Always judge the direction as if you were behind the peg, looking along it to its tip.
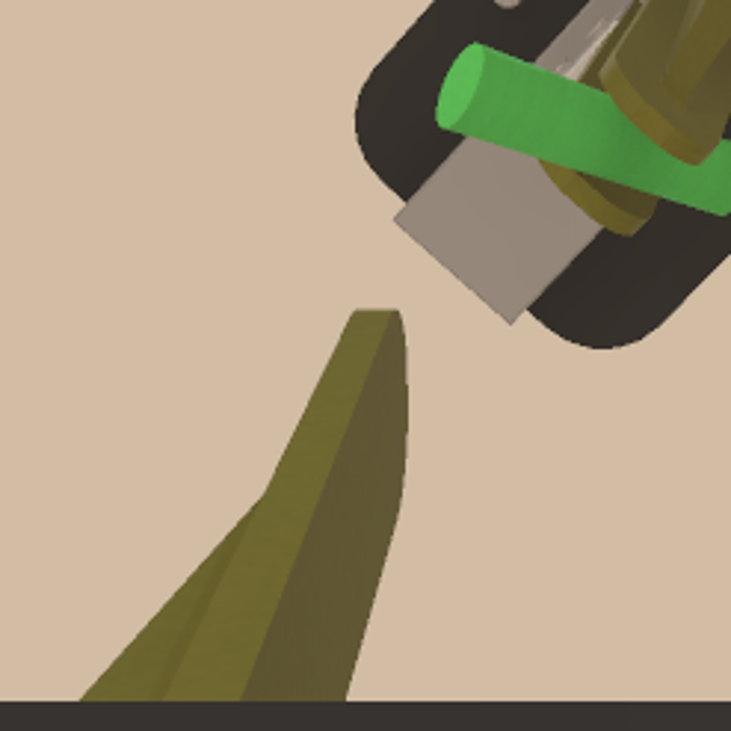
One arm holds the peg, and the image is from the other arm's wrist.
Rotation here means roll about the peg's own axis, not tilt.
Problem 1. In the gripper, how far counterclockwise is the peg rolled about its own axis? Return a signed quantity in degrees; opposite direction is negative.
-22.8
